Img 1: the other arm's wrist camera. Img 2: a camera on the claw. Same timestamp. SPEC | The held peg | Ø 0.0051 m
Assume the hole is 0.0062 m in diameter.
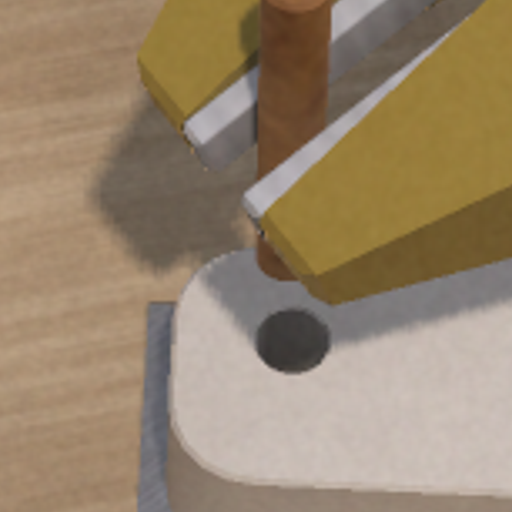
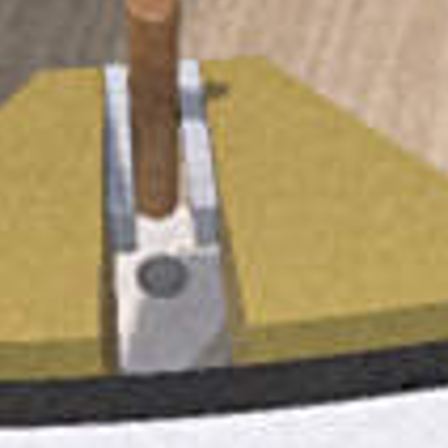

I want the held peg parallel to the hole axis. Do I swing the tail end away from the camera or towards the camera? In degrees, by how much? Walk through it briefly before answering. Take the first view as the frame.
Tip at (287, 257)
30 mm back along its center line: (295, 19)
If it were straight, that would be at (308, 25)
The difference has a component of 5.0 px away from the camera
At about 11.55 px/mm, that's 5.0 / 11.55 = 0.4 mm
Its tail end leans asin(0.4 / 30) = 1° that way, so its tip points towards the camera
So: 1° towards
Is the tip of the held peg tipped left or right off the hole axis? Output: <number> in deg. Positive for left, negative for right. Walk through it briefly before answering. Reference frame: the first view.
Tip at (287, 257)
30 mm back along its center line: (295, 19)
If it were straight, that would be at (308, 25)
The difference has a component of 13.9 px left
At about 14.03 px/mm, that's 13.9 / 14.03 = 1.0 mm
Its tail end leans asin(1.0 / 30) = 2° that way, so its tip points right
So: -2
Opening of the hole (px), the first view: (292, 340)
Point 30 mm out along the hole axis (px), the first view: (312, 130)
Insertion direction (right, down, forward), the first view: [0.00, 0.39, 0.92]
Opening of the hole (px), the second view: (162, 275)
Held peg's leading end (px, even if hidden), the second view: (156, 204)
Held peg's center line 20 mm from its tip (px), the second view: (154, 95)
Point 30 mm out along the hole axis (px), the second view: (151, 131)
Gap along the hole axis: 13.9 mm
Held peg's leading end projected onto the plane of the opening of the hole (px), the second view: (161, 265)
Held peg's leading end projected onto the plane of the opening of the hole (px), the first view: (278, 348)
